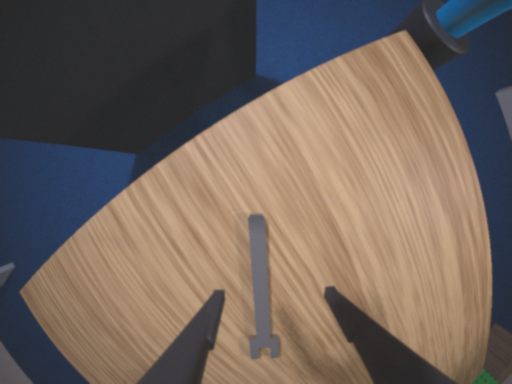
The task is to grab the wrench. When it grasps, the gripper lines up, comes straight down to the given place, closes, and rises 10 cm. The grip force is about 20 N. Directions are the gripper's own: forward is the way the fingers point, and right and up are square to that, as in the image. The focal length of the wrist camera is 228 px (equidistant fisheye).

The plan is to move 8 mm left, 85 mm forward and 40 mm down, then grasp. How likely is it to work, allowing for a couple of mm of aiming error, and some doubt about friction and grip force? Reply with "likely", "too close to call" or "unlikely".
too close to call
